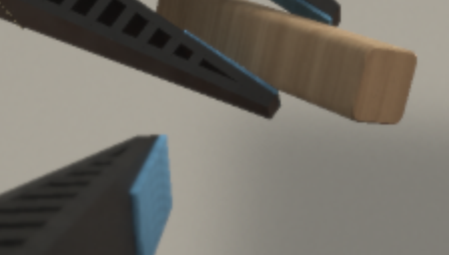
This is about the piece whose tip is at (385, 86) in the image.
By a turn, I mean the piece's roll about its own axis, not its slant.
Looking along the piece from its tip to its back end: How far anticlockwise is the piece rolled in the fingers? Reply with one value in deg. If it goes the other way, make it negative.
30
